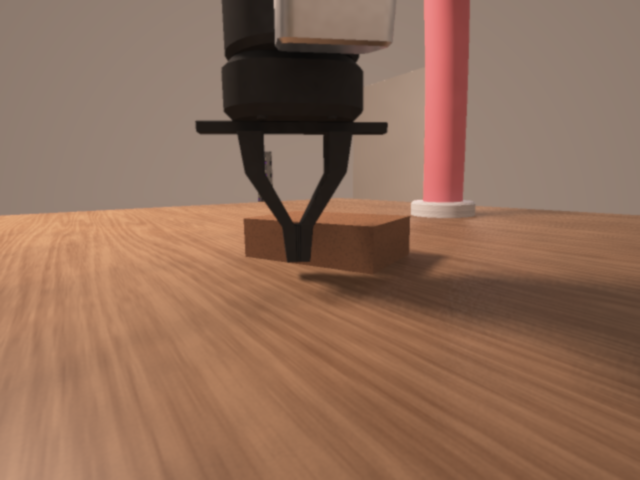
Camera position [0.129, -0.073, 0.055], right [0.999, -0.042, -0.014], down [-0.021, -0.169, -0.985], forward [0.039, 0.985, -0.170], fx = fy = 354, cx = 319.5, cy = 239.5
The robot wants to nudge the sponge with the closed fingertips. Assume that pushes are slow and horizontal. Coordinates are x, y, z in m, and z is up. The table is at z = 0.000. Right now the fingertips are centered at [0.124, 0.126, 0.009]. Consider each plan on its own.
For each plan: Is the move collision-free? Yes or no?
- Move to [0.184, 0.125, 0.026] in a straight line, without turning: No
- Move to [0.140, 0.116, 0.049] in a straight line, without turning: Yes
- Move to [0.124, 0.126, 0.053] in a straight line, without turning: Yes
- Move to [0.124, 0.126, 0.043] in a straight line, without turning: Yes
